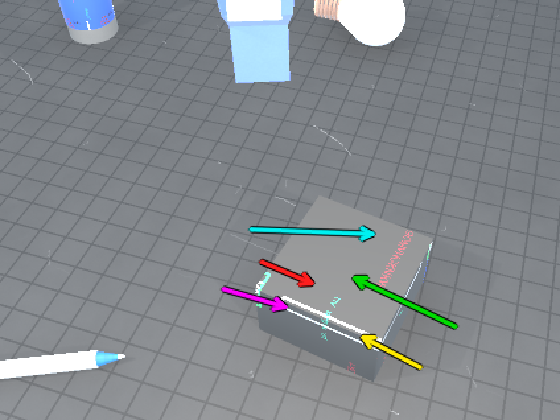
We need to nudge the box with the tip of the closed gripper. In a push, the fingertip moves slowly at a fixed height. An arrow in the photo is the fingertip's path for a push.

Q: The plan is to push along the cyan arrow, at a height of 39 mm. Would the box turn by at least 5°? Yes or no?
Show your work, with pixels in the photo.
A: The push goes from (251, 229) to (372, 234).
In the photo, it goes mostly right.
The center of mass is at (345, 284). Projected to the push's height, it's at (346, 270).
The push's line passes above the center of mass.
Pushing right, above the center of mass, turns it clockwise.
Answer: Yes
